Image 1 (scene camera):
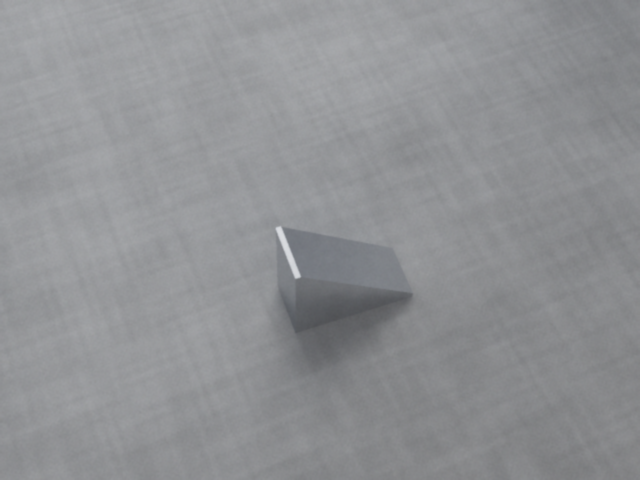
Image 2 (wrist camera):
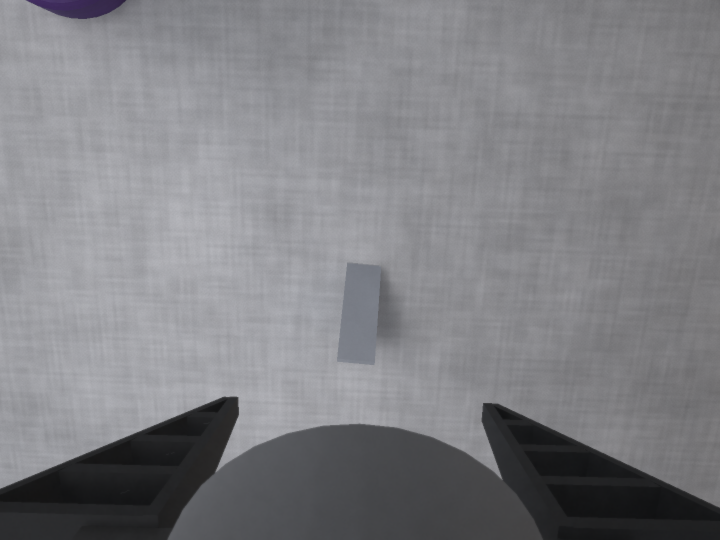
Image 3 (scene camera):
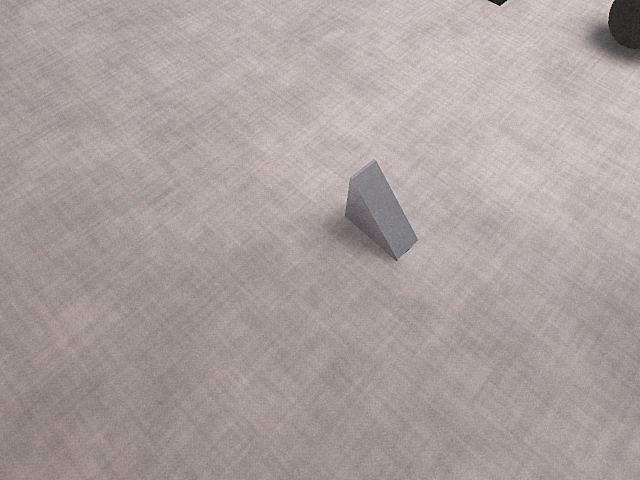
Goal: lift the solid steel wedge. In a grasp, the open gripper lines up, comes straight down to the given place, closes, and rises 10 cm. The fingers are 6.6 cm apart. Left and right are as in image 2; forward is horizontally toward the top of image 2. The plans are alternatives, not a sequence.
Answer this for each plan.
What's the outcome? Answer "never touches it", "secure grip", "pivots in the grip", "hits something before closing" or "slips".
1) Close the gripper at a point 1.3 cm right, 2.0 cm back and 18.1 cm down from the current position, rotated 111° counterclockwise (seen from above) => slips
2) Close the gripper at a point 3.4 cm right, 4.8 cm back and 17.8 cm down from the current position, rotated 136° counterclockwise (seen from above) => hits something before closing
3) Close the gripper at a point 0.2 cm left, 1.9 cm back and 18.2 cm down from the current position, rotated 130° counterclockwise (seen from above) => slips
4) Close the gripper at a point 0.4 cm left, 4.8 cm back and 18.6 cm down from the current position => secure grip
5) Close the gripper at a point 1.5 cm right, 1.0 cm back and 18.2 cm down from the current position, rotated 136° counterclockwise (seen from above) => never touches it
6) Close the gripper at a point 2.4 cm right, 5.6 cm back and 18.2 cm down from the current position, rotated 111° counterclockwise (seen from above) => hits something before closing
